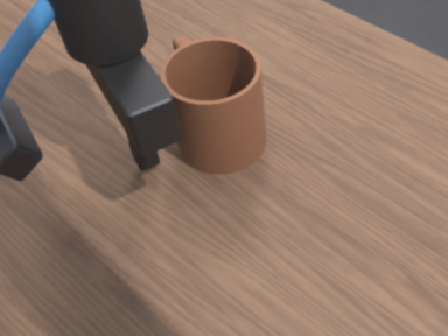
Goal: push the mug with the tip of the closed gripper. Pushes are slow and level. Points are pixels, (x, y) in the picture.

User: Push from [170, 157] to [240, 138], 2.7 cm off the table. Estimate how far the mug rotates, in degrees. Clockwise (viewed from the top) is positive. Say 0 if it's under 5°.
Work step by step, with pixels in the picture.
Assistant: In the picture, it goes mostly right.
The center of mass is at [214, 108]. Projected to the push's height, it's at [215, 114].
The push's line passes below the center of mass.
Pushing right, below the center of mass, turns it counterclockwise.
Answer: -41
